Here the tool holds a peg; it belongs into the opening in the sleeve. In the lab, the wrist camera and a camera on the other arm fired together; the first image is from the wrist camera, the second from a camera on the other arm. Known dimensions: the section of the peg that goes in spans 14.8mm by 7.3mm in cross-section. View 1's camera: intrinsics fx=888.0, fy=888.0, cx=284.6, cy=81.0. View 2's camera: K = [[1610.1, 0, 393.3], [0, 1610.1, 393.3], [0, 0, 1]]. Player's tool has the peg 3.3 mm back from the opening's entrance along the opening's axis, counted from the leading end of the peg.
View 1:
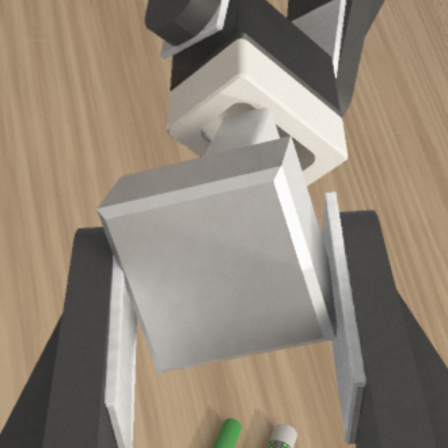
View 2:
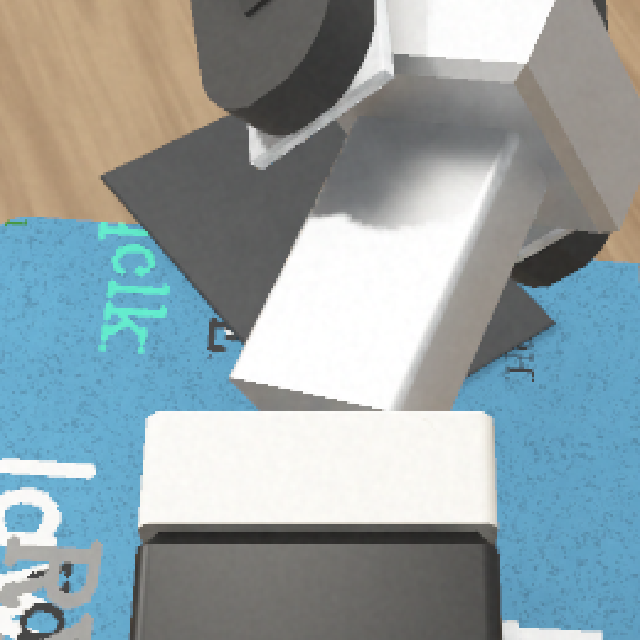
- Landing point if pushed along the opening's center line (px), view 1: (259, 143)
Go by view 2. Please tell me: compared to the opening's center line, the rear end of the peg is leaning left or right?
Right
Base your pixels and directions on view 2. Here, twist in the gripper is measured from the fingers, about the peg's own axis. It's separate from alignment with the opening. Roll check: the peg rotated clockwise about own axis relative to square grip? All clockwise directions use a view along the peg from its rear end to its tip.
No
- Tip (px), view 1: (260, 159)
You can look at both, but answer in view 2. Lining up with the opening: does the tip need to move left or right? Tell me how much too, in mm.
0 mm
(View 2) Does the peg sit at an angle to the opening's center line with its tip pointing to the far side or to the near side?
Far side
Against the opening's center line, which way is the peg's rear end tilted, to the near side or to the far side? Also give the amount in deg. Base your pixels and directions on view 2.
10 degrees to the near side
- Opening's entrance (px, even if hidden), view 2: (323, 460)
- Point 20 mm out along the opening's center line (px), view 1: (263, 253)
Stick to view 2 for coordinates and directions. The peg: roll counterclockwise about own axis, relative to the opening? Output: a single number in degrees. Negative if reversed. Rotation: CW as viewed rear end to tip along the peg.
-25
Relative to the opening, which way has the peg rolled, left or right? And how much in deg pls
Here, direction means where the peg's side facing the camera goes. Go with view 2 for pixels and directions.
25 degrees left
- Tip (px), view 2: (328, 416)
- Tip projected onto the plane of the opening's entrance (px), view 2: (328, 458)
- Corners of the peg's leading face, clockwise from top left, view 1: (220, 117), (269, 105), (298, 200), (251, 211)
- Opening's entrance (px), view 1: (259, 146)
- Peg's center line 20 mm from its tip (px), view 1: (237, 221)
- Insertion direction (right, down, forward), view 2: [0.00, 0.88, -0.48]
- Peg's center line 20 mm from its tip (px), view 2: (435, 185)
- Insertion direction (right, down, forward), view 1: [-0.05, -0.63, 0.77]
